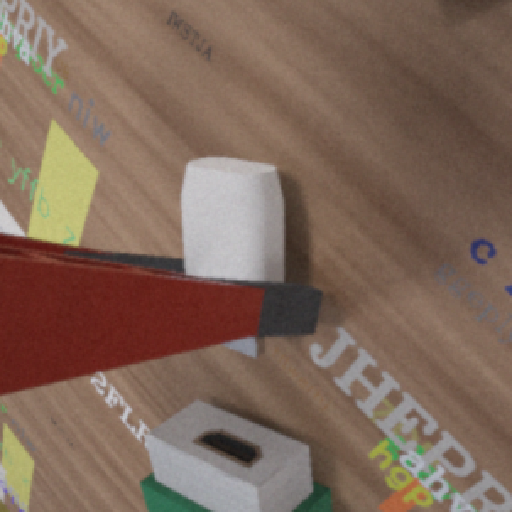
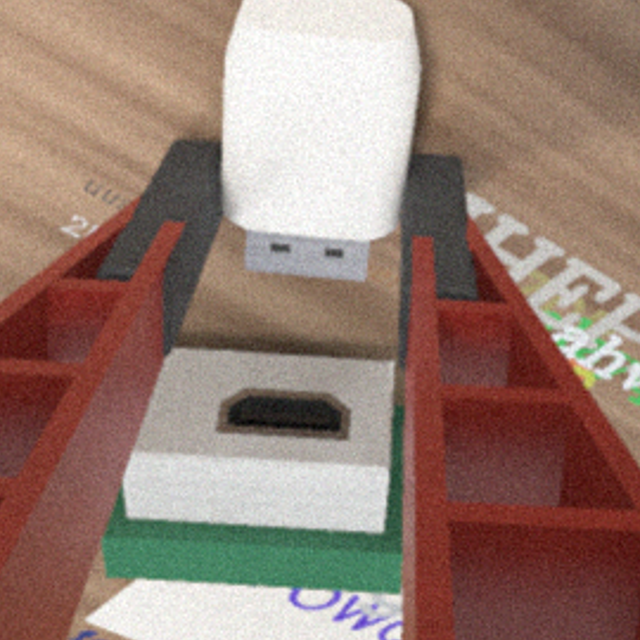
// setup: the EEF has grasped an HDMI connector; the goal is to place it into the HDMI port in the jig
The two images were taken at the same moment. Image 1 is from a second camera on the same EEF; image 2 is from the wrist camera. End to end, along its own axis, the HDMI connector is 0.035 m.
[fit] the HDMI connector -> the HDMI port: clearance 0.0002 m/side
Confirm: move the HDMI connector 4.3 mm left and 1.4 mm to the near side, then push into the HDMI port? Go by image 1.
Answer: No. Swing the HDMI connector's rear end 3° left, pivoting on its tip. Then make that move, and guide it straight in.
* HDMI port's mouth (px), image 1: [230, 446]
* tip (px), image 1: [236, 343]
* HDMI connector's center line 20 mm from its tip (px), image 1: [232, 247]
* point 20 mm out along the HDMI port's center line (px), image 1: [217, 365]
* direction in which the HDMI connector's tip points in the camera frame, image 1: [-0.05, 0.90, 0.43]
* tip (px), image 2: [306, 263]
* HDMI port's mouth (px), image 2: [285, 413]
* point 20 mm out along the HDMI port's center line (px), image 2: [286, 308]
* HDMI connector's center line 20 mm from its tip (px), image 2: [317, 131]
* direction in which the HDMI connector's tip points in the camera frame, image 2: [-0.11, 0.79, 0.60]
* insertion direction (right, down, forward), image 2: [-0.07, 0.77, 0.63]
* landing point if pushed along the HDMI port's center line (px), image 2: [303, 388]
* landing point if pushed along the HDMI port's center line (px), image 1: [249, 439]
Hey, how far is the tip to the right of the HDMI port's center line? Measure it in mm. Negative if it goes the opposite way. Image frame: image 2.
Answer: 2.3
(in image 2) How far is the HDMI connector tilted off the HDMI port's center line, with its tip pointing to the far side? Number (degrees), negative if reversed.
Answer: -2
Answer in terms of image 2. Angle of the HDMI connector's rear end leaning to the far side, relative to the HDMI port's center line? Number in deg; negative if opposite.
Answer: 2
